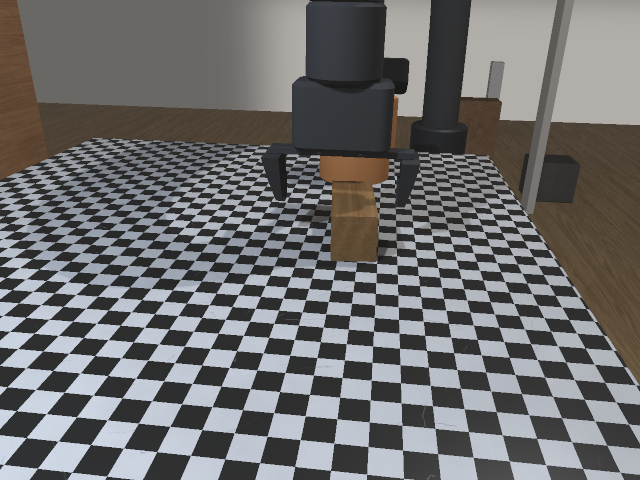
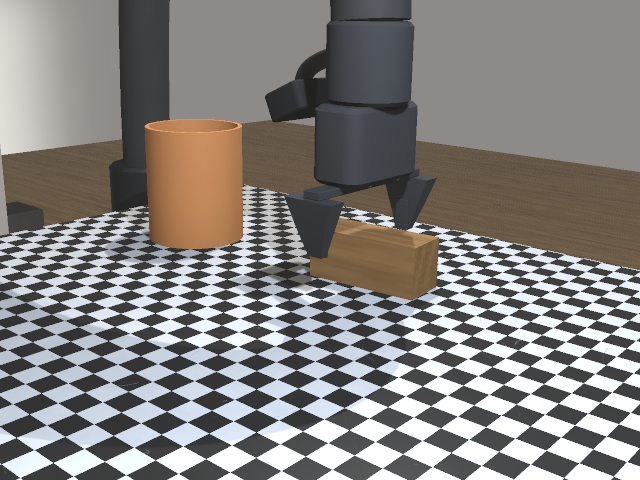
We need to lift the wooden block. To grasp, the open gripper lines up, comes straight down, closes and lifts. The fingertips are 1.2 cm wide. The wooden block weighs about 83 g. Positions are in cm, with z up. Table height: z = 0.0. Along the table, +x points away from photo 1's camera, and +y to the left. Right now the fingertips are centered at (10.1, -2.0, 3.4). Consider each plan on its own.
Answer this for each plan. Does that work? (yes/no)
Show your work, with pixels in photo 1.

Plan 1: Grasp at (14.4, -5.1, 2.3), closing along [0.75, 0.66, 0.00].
Open fingertips: (336, 186) and (409, 212)
Their height above the table: 2.3 cm
Way in: clear.
The fingers overlap it by 1.7 cm from their tips.
They meet a corner or a slope.
That's too steep for friction to hold.
Answer: no

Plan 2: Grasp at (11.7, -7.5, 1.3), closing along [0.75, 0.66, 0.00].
Open fingertips: (361, 204) and (440, 234)
Their height above the table: 1.3 cm
Way in: clear.
The fingers overlap it by 2.7 cm from their tips.
They only catch its edge, so the first finger pushes it aside.
Answer: no

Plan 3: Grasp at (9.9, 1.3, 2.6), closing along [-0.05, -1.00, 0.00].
Open fingertips: (249, 209) and (358, 212)
Their height above the table: 2.6 cm
Way in: a finger hits the wooden block at (360, 196).
Answer: no

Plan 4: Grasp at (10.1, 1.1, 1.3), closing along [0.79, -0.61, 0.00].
Open fingertips: (268, 240) and (336, 209)
Their height above the table: 1.3 cm
Way in: a finger hits the wooden block at (333, 182).
Answer: no
